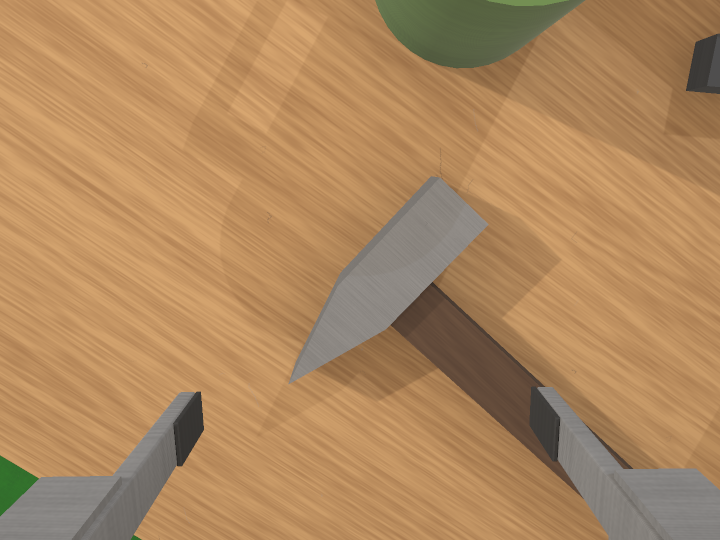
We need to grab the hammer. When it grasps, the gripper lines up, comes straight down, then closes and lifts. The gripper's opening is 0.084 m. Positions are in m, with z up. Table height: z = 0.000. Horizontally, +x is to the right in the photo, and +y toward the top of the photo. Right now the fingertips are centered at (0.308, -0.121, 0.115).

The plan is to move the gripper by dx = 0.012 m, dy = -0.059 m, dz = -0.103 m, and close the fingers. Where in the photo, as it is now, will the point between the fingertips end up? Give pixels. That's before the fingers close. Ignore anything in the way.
(388, 424)

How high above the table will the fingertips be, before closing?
0.012 m

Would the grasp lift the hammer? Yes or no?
No
